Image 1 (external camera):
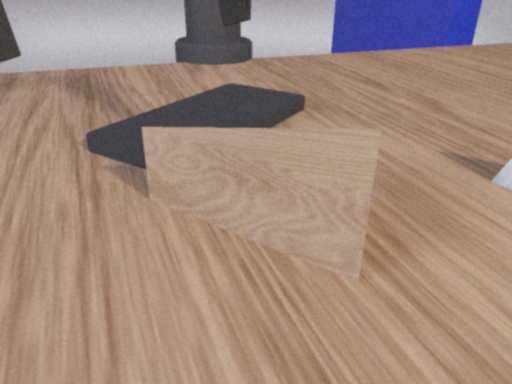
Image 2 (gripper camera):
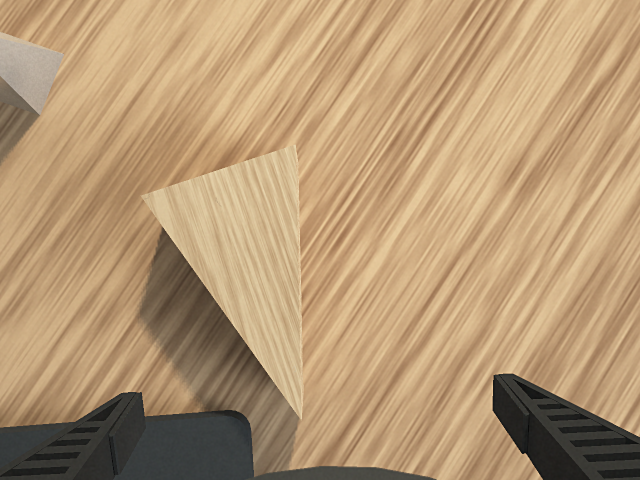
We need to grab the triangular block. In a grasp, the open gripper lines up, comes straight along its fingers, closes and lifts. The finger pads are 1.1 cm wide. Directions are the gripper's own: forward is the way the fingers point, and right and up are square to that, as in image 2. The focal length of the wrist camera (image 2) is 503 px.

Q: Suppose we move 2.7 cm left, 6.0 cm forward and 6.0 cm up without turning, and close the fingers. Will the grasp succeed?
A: Yes.

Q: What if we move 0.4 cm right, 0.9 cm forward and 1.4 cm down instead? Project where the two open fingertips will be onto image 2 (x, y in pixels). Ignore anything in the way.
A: (170, 435) and (492, 419)

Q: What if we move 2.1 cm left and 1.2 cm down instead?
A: (75, 451) and (419, 434)
